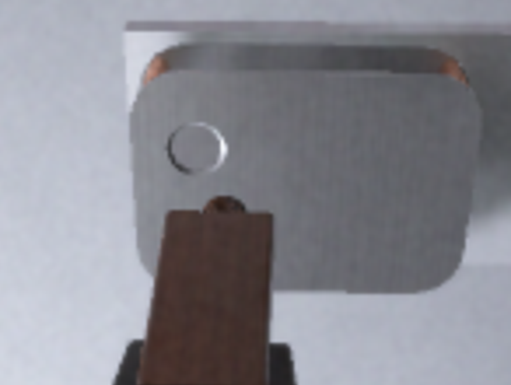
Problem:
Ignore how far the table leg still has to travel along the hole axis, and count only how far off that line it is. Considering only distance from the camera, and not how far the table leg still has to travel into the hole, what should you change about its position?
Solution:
Move it closer to the camera

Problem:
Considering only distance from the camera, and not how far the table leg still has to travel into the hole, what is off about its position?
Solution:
It is too far from the camera

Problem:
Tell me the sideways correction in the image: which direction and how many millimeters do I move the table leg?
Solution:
Left, 8.0 mm
